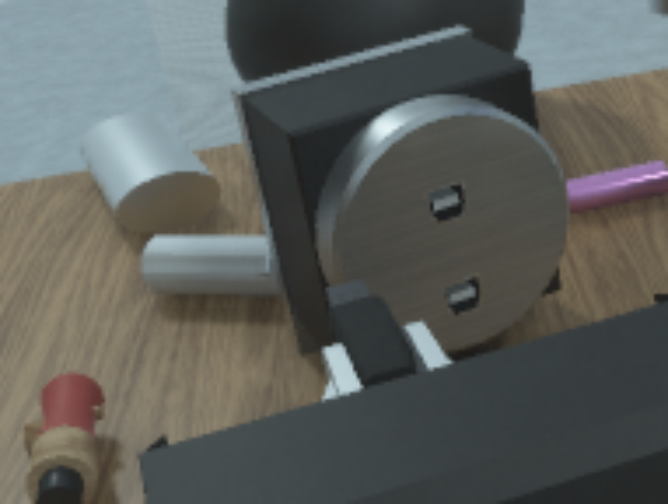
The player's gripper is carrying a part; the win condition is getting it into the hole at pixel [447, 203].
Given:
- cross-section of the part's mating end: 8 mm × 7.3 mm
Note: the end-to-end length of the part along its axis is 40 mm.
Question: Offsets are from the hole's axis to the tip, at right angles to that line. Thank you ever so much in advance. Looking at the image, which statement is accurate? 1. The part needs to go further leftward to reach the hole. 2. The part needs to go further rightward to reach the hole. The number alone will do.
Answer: 2
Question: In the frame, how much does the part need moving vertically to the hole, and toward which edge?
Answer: 12.2 mm, toward the top edge
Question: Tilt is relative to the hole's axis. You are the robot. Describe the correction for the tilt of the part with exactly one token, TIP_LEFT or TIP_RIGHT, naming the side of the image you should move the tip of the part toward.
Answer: TIP_LEFT
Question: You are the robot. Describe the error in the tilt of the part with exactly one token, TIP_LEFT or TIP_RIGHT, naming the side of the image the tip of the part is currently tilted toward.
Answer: TIP_RIGHT
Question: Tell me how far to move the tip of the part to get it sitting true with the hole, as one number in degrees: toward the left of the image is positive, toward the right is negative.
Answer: 7.2°
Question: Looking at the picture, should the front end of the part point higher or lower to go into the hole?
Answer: lower
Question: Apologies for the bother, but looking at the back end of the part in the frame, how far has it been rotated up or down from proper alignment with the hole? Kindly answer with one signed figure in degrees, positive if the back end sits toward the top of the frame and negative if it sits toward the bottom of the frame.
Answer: -5.3°
